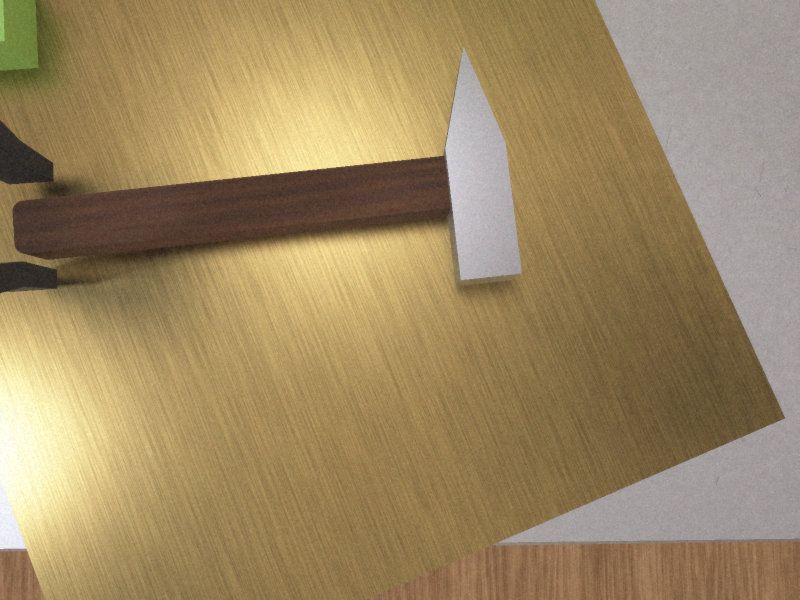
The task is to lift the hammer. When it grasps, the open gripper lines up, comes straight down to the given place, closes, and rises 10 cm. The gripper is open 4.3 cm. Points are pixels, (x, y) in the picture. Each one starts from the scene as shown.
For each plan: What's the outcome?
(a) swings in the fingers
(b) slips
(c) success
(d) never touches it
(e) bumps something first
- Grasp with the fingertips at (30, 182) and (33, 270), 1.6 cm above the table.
a
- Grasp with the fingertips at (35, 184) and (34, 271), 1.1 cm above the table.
a
